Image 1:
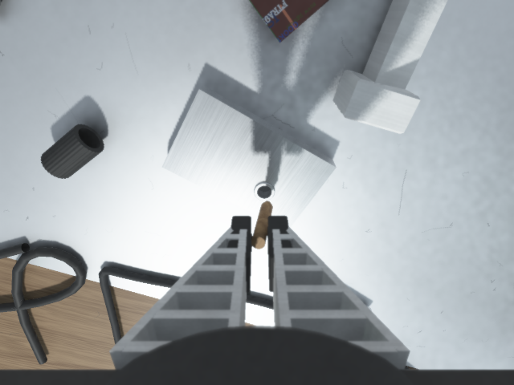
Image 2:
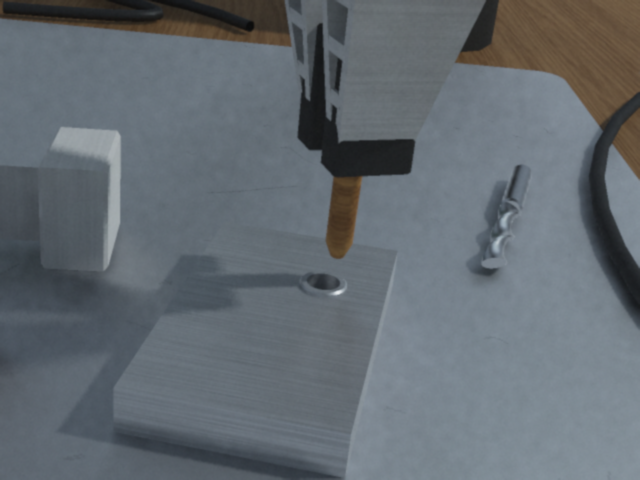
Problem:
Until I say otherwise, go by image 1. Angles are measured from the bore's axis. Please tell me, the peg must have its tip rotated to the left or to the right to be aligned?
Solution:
To the left.
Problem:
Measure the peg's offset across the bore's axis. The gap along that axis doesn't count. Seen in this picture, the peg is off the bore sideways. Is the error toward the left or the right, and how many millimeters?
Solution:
Toward the right, 1.8 mm
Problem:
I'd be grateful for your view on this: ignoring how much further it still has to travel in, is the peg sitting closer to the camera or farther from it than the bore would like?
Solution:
farther
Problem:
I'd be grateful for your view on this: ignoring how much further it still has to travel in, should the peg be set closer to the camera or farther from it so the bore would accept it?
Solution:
closer
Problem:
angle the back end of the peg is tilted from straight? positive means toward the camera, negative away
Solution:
+2°
